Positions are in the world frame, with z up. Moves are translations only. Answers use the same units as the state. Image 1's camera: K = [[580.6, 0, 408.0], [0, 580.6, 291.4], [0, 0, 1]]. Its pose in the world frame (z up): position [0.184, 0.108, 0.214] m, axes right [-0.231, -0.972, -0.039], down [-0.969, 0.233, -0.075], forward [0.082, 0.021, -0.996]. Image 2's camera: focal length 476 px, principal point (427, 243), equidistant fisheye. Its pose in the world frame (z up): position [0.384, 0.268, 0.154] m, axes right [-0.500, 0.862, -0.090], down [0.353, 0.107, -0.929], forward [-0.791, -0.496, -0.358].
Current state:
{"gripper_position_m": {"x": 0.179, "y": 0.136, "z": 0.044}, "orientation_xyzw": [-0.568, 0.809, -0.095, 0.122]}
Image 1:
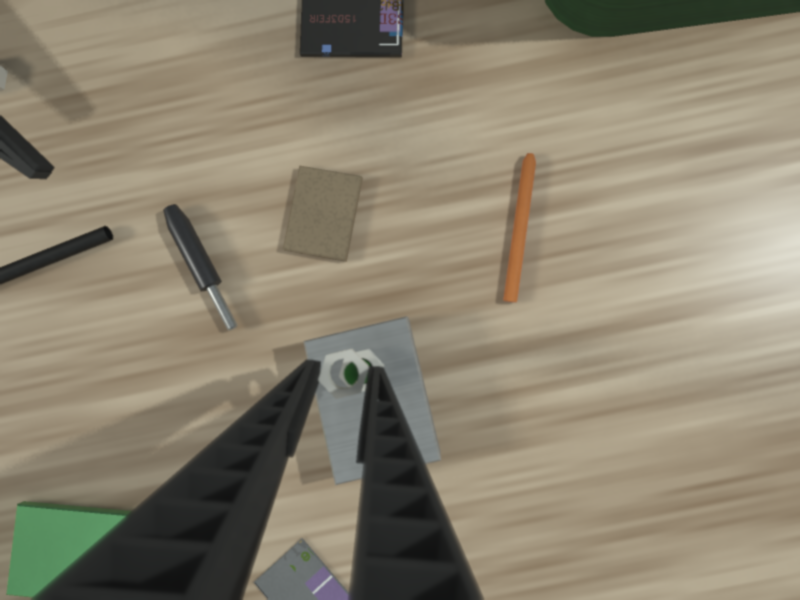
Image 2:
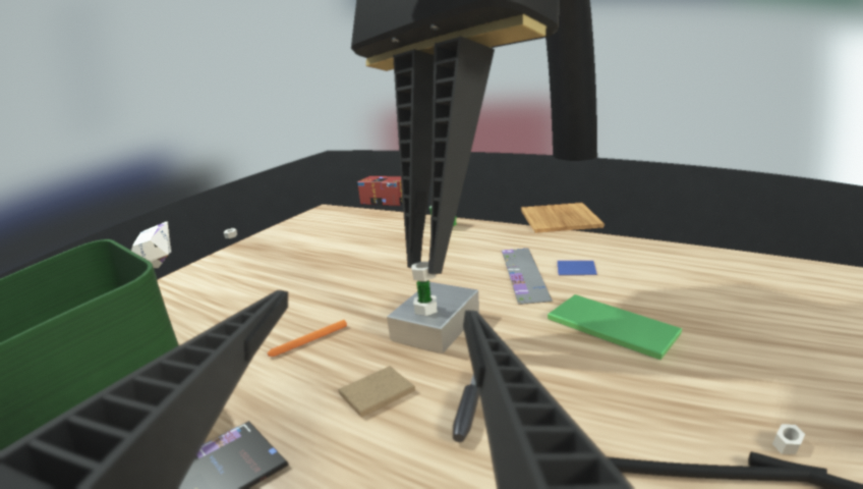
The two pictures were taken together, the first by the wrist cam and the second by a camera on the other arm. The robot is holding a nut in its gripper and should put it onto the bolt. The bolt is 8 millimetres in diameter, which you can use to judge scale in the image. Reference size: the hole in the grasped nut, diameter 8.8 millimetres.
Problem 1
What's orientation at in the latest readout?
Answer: [-0.568, 0.809, -0.095, 0.122]
